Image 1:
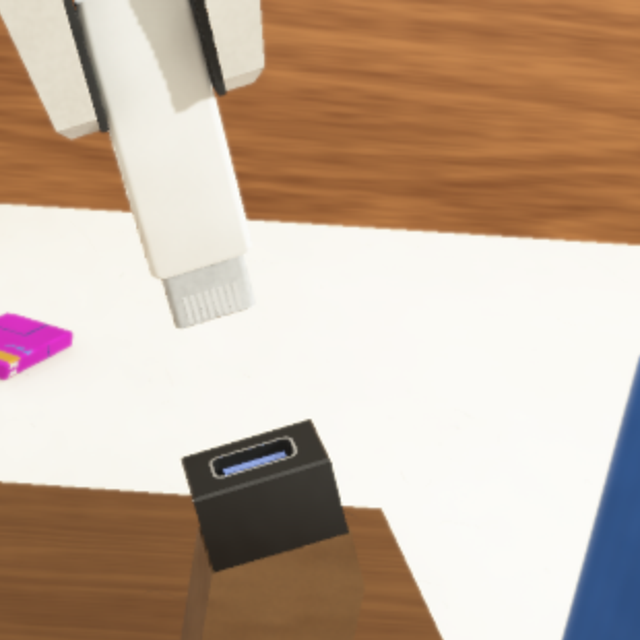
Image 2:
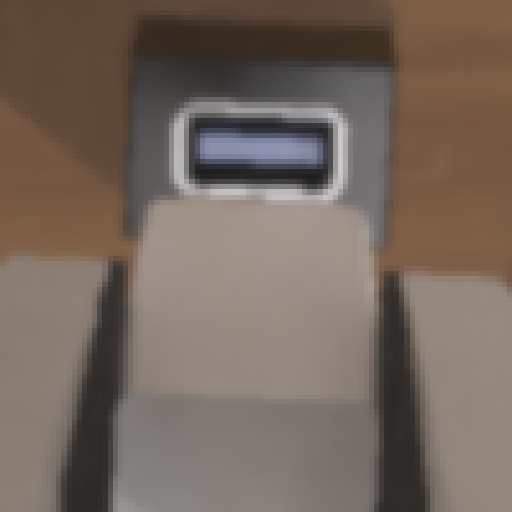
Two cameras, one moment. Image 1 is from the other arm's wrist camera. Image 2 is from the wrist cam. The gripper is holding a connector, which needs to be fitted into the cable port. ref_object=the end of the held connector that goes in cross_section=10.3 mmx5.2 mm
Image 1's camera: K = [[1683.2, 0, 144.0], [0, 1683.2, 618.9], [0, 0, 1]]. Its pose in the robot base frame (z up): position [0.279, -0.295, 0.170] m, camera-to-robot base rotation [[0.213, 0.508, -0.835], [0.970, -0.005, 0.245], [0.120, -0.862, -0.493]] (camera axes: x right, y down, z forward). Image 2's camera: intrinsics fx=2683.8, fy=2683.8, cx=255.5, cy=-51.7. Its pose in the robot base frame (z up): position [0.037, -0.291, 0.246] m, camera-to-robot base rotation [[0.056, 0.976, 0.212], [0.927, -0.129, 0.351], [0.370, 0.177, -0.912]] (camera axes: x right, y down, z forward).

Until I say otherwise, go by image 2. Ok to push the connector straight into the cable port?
Yes. It's lined up and straight, so guide it straight in.
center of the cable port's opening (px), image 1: x=253, y=457
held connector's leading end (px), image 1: x=214, y=311
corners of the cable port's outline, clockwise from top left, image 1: x=211, y=460, x=288, y=437, x=296, y=454, x=217, y=478
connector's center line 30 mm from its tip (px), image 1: x=149, y=73
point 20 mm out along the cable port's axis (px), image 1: x=215, y=318
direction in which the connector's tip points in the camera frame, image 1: [0.27, 0.81, 0.51]
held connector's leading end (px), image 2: x=256, y=236
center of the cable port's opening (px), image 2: x=259, y=151
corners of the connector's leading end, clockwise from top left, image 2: x=173, y=190, x=344, y=198, x=340, y=281, x=169, y=273
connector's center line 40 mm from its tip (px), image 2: x=245, y=478
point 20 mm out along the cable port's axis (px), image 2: x=256, y=233
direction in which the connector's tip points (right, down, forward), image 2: [0.01, -0.17, 0.98]
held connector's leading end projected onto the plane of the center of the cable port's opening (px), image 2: x=260, y=151
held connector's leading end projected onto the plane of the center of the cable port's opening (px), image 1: x=253, y=457
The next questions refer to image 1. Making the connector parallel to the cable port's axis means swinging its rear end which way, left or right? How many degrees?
right, 0.1°
